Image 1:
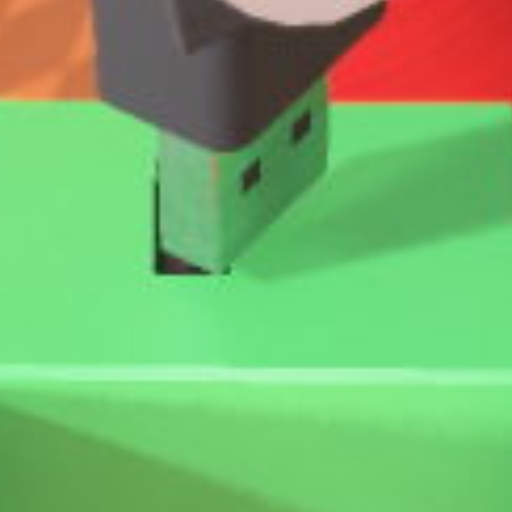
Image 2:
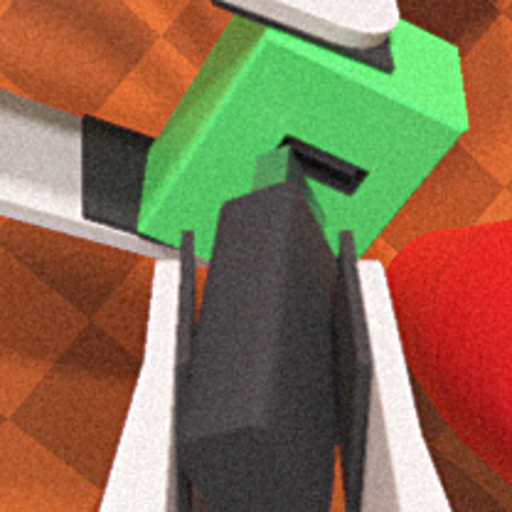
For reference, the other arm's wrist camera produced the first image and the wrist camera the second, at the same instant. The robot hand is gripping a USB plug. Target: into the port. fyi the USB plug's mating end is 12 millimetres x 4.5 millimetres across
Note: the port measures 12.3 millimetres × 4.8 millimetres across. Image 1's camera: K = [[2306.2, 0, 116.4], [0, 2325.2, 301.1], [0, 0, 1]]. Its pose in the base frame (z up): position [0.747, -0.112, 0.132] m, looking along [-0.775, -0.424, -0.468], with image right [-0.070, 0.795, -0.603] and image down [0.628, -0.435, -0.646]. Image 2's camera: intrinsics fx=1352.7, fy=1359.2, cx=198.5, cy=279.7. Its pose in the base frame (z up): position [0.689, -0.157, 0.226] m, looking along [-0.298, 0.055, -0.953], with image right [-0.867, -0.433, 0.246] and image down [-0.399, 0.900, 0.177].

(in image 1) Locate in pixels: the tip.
(245, 209)
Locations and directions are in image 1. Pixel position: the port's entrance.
(191, 214)
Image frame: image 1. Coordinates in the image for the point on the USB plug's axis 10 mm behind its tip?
(245, 81)
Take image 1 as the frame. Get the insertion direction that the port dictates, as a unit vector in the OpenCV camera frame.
[0.01, 0.78, 0.63]
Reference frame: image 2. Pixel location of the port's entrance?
(319, 165)
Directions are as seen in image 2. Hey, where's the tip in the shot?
(292, 186)
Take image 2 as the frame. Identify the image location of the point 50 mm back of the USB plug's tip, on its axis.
(254, 477)
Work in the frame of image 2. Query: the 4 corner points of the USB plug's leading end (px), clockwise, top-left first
(255, 155), (288, 143), (327, 217), (295, 227)
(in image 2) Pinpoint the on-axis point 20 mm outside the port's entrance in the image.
(319, 273)
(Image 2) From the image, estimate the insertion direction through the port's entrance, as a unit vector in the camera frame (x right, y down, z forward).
[0.06, -0.68, 0.73]
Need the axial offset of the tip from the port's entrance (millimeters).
2 mm
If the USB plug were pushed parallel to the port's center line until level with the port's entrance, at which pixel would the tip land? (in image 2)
(292, 177)
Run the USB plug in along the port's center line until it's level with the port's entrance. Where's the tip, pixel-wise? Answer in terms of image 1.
(245, 234)
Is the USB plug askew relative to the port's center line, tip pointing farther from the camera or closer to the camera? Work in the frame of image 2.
farther
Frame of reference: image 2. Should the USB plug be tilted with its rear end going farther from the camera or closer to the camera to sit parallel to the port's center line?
farther
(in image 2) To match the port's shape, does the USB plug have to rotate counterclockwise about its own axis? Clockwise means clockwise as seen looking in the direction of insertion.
yes
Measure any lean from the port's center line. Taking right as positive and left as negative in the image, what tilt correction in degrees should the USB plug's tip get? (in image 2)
-4°
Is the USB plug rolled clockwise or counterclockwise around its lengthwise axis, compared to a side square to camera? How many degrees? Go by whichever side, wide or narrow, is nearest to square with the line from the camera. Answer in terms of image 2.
counterclockwise, 30°
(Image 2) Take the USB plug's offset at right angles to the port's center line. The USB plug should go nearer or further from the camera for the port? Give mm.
Nearer, 2 mm.
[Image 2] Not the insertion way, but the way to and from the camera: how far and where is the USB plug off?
2 mm too far from the camera
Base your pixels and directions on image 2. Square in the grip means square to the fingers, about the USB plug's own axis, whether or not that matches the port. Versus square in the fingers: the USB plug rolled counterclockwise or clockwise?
counterclockwise
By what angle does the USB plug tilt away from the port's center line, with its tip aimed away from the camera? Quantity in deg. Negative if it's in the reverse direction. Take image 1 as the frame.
5
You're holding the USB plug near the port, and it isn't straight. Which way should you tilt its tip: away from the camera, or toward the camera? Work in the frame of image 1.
toward
